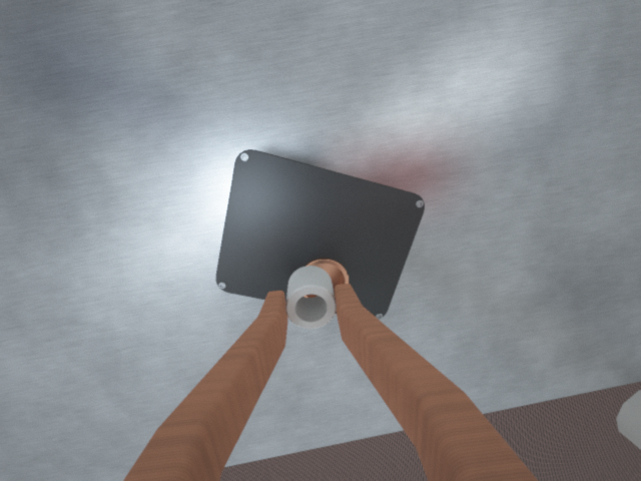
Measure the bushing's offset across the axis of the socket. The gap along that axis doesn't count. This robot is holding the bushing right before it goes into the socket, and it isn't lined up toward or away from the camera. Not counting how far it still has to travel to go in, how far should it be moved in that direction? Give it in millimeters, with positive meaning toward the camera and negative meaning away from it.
-4.5 mm
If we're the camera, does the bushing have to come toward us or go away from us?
away from us
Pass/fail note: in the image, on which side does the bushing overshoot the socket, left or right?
Left
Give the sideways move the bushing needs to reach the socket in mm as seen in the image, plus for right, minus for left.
+8.8 mm
